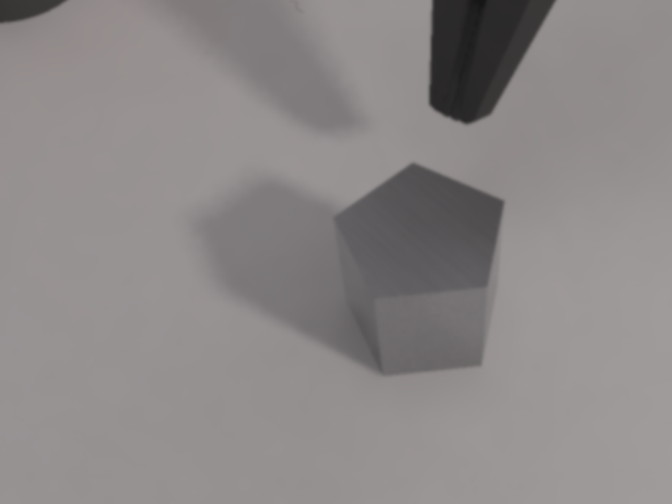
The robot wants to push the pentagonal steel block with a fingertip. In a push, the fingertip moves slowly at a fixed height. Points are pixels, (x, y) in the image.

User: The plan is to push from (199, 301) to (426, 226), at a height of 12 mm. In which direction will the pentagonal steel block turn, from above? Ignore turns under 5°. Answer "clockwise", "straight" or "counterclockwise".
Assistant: clockwise
